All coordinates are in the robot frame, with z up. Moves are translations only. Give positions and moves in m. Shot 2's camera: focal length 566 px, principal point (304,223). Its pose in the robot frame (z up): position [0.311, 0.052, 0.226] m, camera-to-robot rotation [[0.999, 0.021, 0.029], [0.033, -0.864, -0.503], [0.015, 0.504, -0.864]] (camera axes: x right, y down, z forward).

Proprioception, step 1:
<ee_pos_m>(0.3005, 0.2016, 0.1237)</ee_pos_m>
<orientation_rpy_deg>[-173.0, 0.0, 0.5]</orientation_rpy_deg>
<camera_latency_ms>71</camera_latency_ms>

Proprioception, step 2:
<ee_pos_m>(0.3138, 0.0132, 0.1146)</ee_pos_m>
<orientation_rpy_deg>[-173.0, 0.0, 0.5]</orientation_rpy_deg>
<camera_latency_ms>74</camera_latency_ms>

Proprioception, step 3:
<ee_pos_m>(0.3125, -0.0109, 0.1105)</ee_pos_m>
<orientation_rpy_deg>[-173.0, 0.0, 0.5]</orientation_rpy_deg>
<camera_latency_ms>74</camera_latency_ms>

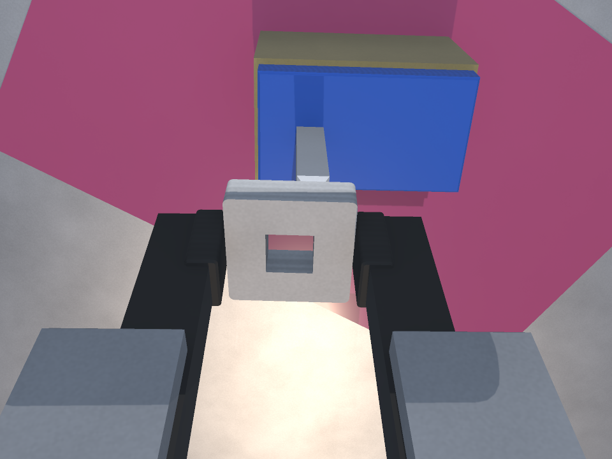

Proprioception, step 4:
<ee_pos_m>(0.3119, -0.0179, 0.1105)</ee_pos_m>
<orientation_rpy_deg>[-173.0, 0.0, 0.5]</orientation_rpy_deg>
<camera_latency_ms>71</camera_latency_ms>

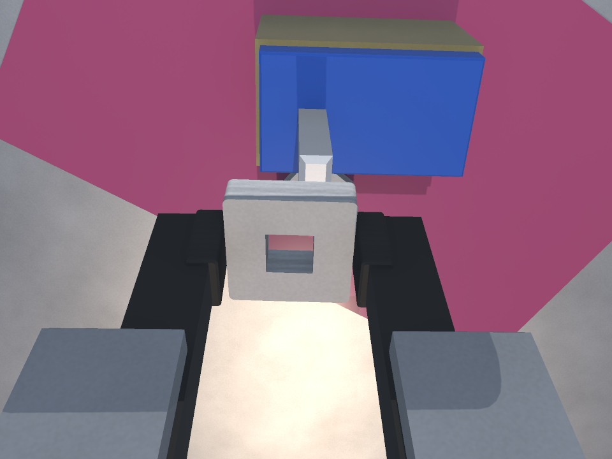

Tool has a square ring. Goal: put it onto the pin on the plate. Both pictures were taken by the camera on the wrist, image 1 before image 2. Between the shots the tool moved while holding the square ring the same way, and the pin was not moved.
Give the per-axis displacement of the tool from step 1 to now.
(0.0114, -0.2195, -0.0132)
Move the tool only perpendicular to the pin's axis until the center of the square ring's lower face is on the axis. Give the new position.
(0.3194, -0.0215, 0.1105)
